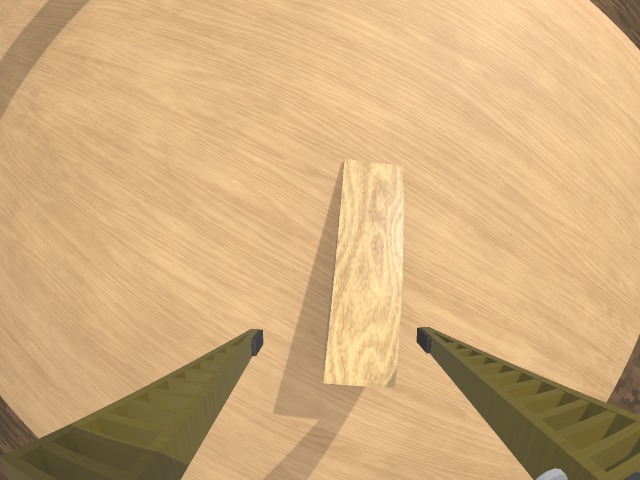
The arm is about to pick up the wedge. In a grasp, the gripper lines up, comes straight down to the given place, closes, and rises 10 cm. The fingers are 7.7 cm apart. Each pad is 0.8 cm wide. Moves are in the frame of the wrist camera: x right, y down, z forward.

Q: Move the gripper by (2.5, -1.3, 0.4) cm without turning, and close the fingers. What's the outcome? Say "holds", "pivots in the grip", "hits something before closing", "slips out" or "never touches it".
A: holds

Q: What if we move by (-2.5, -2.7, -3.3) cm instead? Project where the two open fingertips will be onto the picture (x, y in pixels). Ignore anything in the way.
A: (188, 292) and (383, 294)

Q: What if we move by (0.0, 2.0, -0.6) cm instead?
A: (263, 377) and (417, 374)

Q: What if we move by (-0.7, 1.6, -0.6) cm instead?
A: (248, 368) and (403, 368)

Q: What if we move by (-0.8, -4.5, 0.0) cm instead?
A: (245, 247) and (403, 246)
